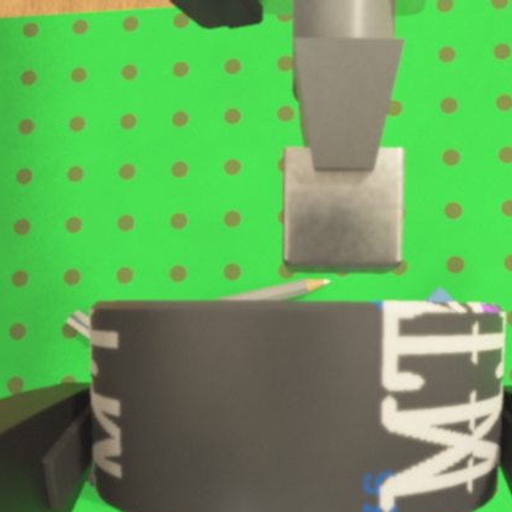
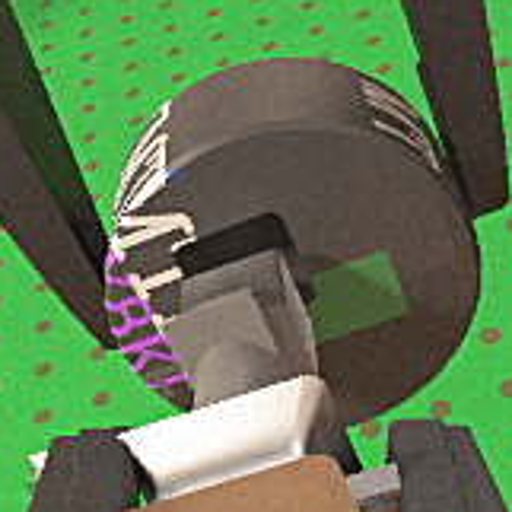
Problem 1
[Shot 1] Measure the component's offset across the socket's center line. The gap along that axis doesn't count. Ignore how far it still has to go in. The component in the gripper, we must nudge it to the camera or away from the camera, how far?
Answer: To the camera, 2.0 mm.
